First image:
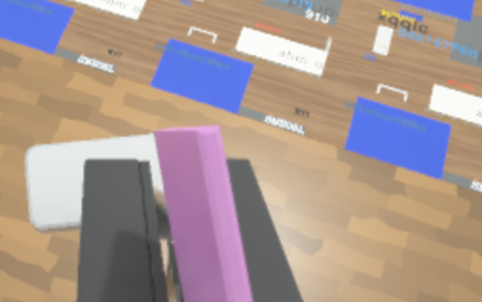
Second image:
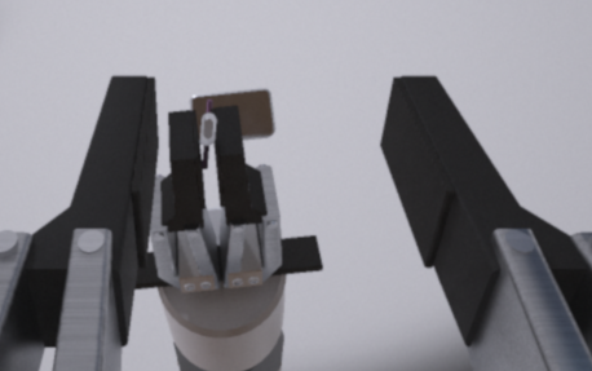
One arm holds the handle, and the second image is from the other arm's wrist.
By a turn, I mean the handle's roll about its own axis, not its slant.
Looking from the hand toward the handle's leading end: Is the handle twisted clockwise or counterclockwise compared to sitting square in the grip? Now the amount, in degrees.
Counterclockwise, 10°
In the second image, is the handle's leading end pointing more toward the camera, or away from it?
Toward
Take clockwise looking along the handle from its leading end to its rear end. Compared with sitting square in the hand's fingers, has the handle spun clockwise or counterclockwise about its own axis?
Clockwise
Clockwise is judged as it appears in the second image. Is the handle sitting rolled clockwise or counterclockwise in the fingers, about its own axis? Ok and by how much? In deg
Clockwise, 10°
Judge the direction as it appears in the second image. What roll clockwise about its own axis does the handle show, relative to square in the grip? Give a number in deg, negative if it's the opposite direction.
+10
